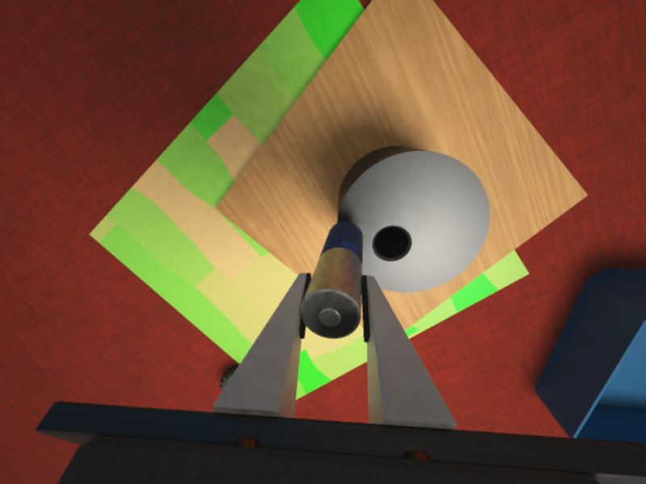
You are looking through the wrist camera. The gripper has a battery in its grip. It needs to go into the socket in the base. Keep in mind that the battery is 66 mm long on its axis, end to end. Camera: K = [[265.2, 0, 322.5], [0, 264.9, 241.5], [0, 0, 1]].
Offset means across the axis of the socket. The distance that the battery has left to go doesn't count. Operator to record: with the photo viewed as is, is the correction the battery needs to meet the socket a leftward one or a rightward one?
Rightward
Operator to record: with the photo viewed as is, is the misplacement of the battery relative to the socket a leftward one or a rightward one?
Leftward
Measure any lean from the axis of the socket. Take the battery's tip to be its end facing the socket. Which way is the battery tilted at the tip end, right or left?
Right
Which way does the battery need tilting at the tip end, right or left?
Left
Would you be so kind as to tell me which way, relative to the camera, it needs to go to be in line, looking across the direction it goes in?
Away from the camera
